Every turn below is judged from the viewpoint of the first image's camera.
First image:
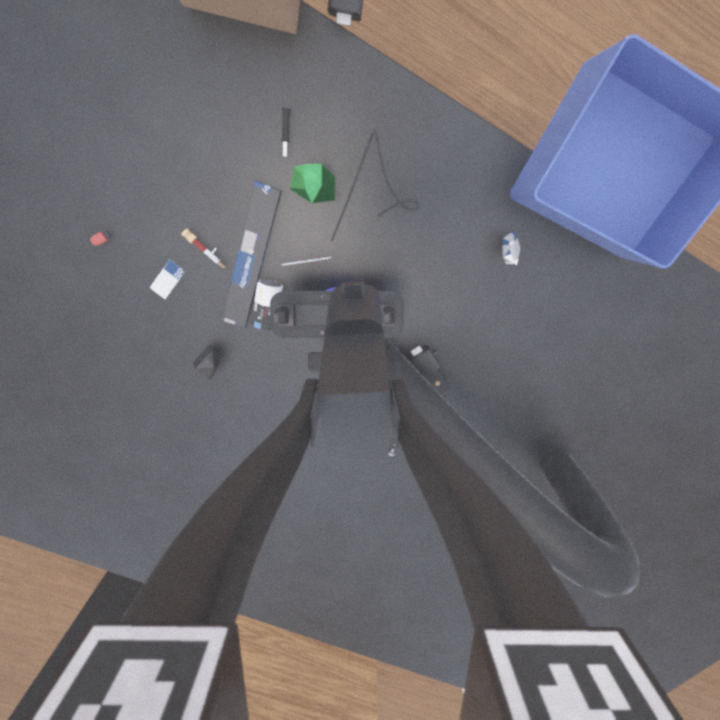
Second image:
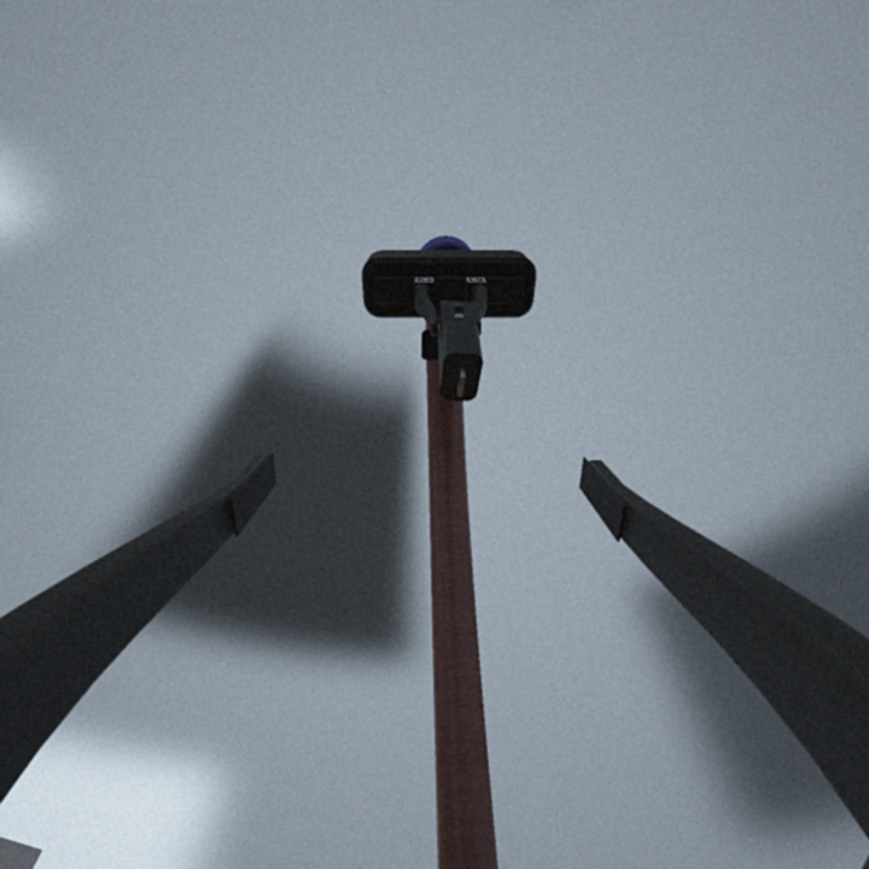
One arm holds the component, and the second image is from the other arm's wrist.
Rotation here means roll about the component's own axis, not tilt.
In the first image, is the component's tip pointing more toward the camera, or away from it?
away
